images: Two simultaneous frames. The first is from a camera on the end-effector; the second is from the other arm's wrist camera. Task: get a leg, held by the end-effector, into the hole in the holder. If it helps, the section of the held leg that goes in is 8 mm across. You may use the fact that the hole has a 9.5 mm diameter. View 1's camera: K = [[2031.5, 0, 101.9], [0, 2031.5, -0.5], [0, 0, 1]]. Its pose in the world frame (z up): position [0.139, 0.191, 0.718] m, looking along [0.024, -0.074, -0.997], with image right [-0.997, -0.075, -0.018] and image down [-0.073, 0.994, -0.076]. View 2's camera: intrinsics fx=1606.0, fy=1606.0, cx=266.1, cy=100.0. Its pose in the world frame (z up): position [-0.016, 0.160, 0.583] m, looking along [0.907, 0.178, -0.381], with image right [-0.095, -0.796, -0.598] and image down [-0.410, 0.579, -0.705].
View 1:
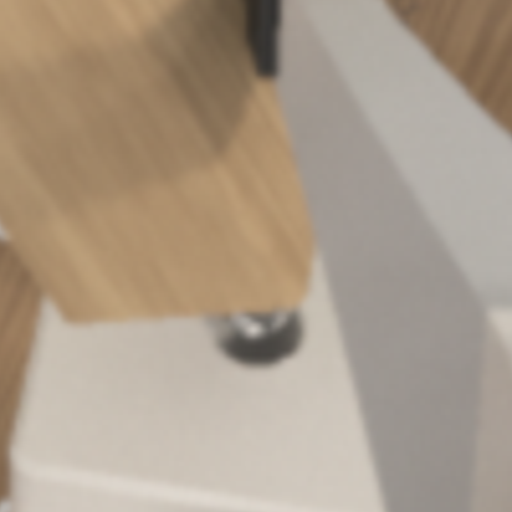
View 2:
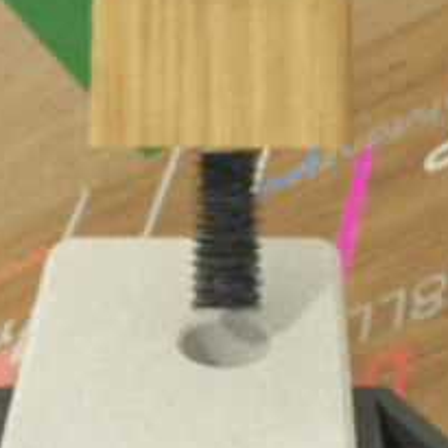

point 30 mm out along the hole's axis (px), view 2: (223, 74)
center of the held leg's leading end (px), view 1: (260, 305)
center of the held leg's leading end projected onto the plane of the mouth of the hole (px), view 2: (226, 339)

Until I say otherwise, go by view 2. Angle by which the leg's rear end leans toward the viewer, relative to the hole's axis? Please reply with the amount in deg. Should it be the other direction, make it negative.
-26

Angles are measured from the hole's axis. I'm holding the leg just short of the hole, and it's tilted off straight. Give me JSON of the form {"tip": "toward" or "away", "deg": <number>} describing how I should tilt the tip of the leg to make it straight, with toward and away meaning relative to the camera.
{"tip": "away", "deg": 26}

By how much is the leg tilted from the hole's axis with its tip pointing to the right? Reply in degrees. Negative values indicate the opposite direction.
-1
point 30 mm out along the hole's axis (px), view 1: (284, 151)
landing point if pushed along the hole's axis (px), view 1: (257, 324)
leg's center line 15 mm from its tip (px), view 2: (227, 164)
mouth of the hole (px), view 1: (256, 324)
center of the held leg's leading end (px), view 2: (226, 310)
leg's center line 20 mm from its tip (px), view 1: (188, 188)
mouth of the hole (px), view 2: (226, 339)

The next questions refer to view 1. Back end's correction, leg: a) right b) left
a

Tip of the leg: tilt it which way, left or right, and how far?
26° to the left
